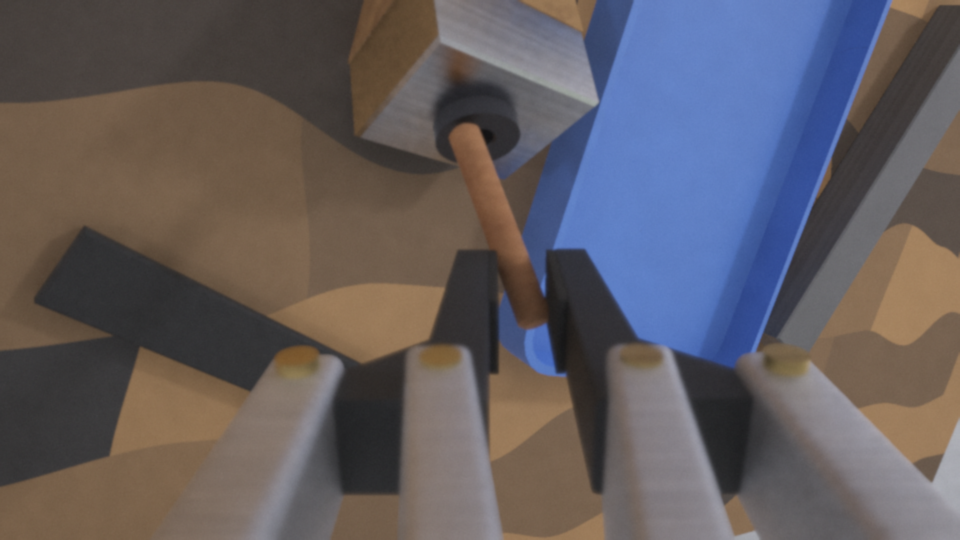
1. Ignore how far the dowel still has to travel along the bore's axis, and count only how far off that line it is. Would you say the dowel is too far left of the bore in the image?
Yes

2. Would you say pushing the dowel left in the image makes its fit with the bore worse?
Yes

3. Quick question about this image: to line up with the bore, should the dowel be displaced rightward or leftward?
It should be displaced rightward.

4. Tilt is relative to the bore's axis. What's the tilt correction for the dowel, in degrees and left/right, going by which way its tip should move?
11° right

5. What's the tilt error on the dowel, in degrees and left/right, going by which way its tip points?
11° left

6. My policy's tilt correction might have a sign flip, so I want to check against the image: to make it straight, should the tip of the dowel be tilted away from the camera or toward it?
The tip should be tilted away from the camera.

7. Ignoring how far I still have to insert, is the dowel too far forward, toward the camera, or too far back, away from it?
It's too far forward.

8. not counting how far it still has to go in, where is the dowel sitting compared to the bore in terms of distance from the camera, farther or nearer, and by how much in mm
nearer, 6 mm

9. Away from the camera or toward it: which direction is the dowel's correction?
Away from the camera.
